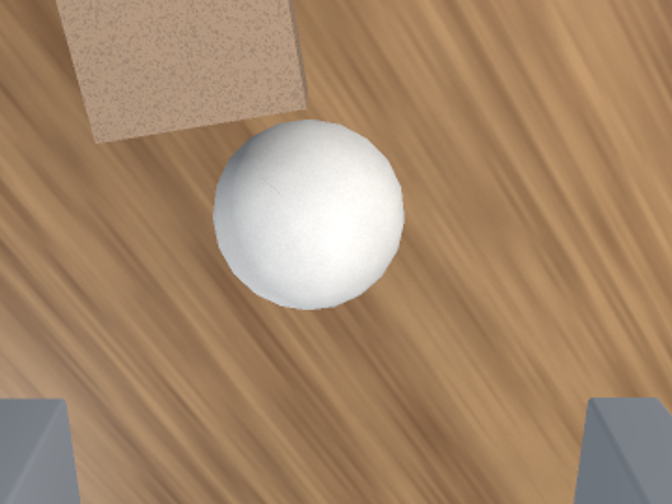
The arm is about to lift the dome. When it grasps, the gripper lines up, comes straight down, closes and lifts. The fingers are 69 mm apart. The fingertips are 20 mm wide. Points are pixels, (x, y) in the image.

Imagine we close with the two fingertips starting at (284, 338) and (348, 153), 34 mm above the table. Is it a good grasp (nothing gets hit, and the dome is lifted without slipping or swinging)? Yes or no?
No
